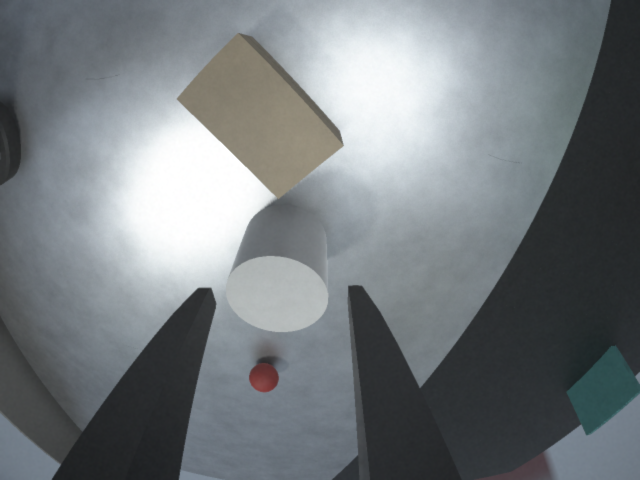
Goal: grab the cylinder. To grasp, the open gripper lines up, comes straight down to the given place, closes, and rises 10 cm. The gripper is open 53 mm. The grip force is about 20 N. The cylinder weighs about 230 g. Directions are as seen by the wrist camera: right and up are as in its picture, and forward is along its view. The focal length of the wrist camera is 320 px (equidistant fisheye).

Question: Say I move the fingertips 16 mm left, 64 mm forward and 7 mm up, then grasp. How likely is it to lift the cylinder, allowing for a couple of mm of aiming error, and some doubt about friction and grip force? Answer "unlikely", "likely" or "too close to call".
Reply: unlikely

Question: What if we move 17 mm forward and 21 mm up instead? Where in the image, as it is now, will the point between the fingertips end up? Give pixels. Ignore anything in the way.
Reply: (283, 241)

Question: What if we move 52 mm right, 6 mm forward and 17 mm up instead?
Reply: (408, 251)
